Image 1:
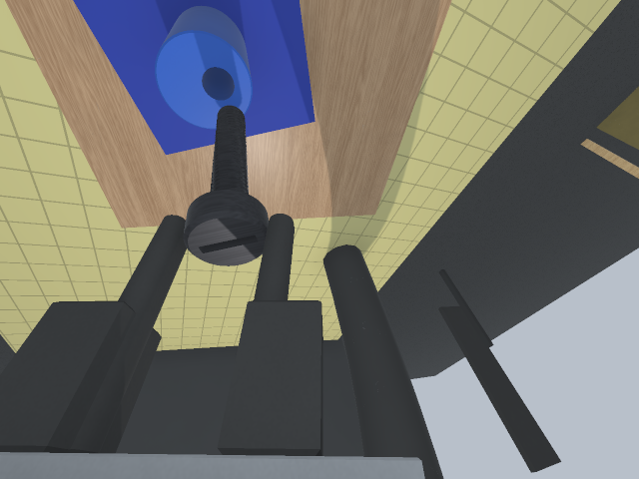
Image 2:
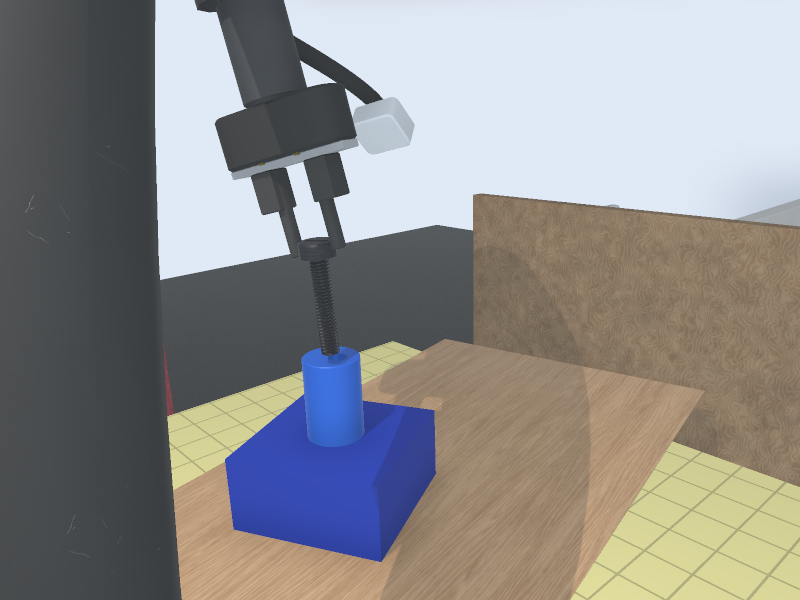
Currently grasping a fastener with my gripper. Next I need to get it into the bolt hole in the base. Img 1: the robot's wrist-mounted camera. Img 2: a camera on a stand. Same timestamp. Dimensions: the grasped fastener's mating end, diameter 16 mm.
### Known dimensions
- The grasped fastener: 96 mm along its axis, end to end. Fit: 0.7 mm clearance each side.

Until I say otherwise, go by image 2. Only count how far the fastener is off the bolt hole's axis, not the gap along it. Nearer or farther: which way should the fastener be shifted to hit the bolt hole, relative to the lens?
Farther
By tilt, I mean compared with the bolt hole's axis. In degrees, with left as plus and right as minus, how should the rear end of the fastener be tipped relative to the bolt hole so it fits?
-3.0°
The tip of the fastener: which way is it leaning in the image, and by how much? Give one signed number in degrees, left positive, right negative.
-3.0°
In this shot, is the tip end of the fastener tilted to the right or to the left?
It's tilted to the right.
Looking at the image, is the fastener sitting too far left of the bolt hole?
Yes
